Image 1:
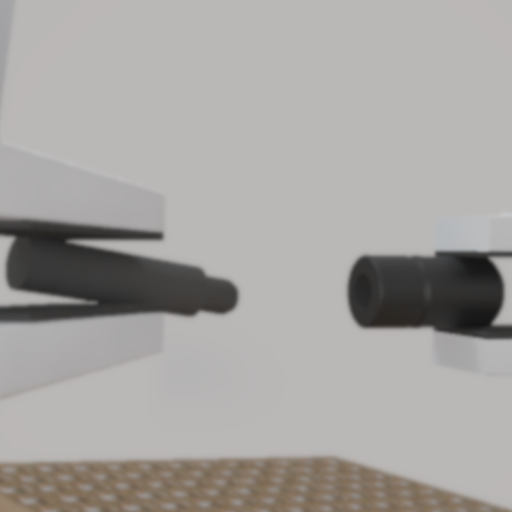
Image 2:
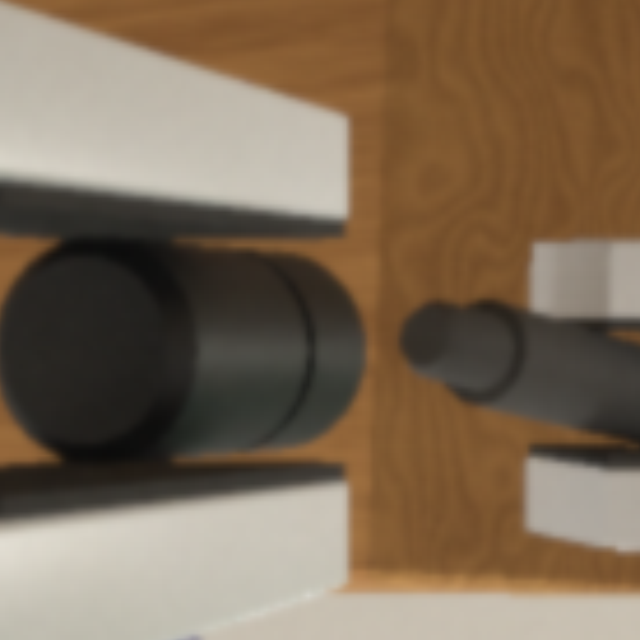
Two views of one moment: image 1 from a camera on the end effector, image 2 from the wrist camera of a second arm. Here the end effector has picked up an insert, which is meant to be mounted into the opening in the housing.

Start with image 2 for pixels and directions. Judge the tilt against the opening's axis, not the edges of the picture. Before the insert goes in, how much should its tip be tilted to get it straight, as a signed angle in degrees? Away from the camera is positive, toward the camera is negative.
-15°
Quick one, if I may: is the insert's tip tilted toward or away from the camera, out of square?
Away
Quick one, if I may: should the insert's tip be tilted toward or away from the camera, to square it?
Toward
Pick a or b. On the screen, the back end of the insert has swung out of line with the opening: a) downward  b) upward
a
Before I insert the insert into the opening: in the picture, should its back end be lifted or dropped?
Lifted
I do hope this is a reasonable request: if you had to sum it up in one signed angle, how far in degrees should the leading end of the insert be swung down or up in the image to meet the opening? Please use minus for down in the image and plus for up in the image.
-9°
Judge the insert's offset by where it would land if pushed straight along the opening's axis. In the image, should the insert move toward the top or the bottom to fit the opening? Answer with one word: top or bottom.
bottom
